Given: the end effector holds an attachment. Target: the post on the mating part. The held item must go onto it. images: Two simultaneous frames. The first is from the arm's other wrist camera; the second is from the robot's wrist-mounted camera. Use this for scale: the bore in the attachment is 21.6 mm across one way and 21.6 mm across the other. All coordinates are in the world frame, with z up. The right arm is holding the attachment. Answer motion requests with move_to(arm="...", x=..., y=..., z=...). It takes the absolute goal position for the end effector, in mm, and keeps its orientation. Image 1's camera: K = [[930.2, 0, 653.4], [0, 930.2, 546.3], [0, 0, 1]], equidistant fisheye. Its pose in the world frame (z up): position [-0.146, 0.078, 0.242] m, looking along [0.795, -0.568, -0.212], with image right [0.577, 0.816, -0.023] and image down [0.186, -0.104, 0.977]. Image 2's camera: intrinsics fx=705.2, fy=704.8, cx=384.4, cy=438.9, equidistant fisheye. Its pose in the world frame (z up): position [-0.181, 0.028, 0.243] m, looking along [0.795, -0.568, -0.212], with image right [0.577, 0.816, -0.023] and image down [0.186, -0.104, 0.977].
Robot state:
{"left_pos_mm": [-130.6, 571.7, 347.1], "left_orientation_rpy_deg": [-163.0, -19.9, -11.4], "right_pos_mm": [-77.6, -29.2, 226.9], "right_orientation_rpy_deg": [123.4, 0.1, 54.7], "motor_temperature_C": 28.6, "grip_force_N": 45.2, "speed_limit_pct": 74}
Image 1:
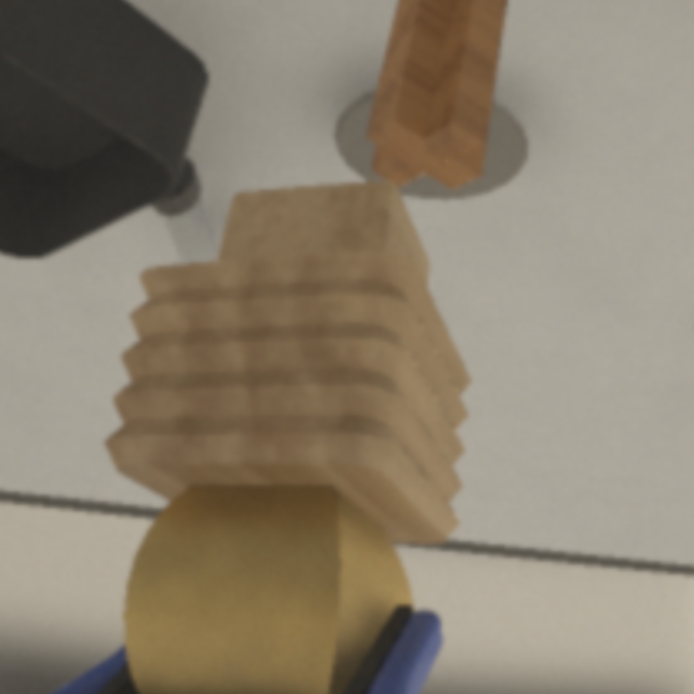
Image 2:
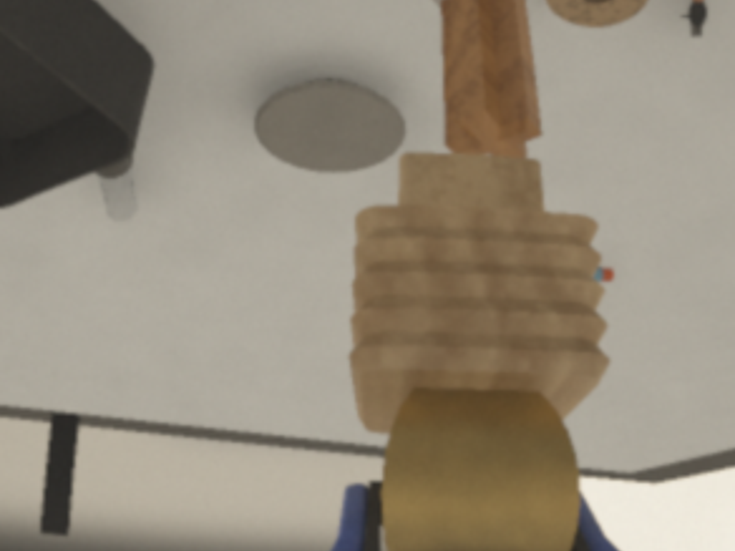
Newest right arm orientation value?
[123.4, 0.1, 54.7]

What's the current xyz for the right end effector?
[-77.6, -29.2, 226.9]

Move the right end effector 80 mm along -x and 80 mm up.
move_to(arm="right", x=-157.6, y=-29.2, z=306.9)
